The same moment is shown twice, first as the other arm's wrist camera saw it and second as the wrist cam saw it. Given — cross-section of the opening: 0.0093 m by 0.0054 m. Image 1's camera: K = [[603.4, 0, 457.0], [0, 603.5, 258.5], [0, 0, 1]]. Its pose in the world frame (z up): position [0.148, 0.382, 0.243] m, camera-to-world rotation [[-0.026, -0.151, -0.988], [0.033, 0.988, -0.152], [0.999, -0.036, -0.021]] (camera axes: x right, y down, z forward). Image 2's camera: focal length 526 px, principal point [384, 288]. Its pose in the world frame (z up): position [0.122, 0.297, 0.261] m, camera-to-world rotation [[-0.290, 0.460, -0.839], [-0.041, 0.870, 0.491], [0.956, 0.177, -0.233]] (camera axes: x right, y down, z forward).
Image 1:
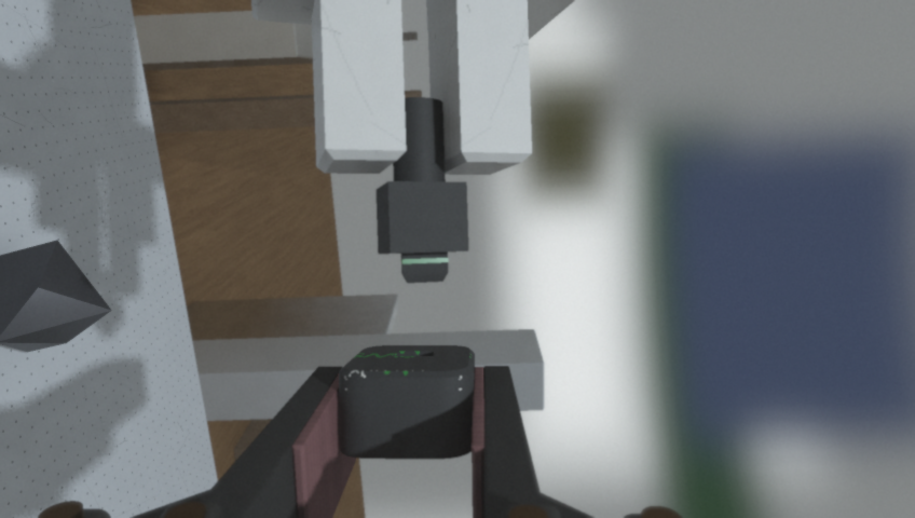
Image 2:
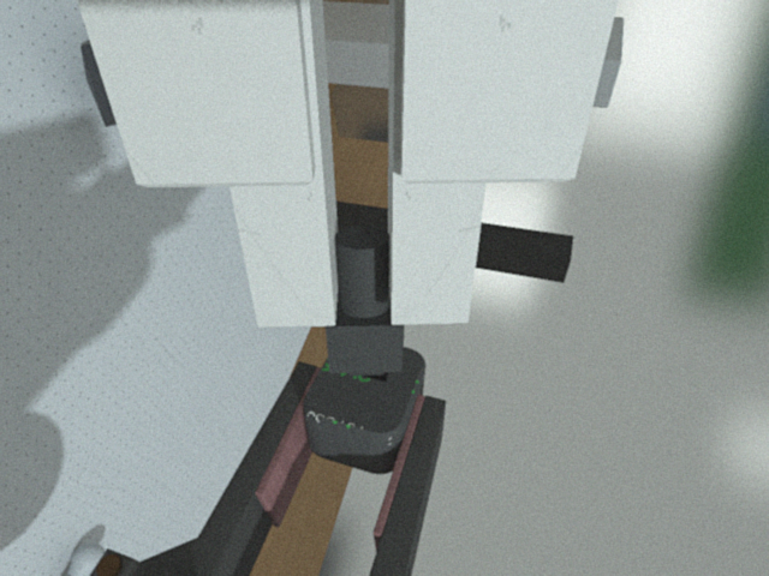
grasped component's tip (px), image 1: [422, 282]
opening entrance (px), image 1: [414, 353]
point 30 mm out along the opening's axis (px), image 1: [413, 213]
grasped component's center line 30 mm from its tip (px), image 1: [417, 125]
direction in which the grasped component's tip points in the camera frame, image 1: [0.03, 1.00, 0.01]
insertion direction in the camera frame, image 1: [0.01, 1.00, 0.02]
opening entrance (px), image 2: [372, 370]
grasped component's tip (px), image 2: [366, 368]
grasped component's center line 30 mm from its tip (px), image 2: [362, 256]
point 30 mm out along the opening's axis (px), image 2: [372, 280]
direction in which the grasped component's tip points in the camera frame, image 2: [0.00, 0.79, 0.62]
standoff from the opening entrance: 16.2 mm
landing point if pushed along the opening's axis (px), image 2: [366, 414]
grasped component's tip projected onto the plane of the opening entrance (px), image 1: [423, 366]

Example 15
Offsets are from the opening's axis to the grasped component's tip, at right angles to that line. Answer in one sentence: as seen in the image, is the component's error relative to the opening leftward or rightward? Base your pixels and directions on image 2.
Its error is leftward.

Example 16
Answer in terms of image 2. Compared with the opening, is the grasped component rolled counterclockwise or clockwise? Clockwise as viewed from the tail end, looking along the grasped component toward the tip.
counterclockwise

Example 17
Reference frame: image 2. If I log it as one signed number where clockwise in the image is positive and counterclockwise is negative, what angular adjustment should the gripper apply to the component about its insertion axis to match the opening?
20°

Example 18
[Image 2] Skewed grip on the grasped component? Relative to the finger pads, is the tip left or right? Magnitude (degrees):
0°

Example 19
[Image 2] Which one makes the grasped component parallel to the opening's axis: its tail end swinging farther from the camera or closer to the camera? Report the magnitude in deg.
closer, 1°

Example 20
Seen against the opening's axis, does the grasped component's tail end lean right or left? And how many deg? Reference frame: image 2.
left, 1°

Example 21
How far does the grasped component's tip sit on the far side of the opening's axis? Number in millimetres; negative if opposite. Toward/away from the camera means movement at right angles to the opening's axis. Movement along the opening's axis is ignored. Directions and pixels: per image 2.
-13.8

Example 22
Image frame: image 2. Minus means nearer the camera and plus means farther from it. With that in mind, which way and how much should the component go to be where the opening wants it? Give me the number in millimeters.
+13.8 mm
